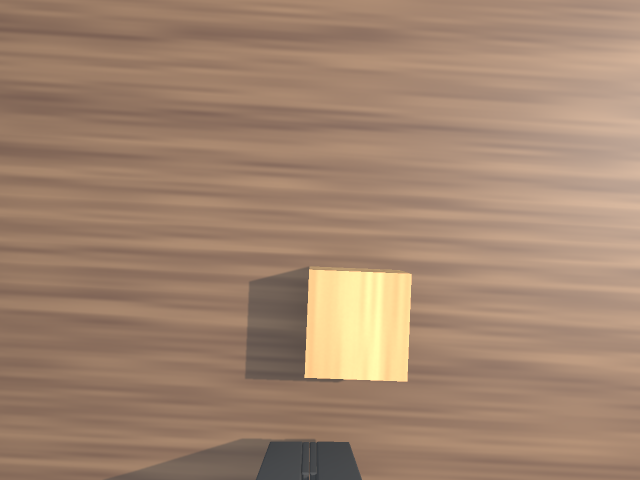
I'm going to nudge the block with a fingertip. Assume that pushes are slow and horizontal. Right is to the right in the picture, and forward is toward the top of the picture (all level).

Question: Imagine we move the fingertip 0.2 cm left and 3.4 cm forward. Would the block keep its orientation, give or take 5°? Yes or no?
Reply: No

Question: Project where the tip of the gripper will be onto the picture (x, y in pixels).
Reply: (303, 342)

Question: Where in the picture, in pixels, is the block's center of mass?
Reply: (355, 320)

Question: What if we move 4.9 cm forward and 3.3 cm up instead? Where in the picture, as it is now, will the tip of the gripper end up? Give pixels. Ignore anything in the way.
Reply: (308, 305)

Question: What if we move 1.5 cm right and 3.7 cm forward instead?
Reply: (361, 332)
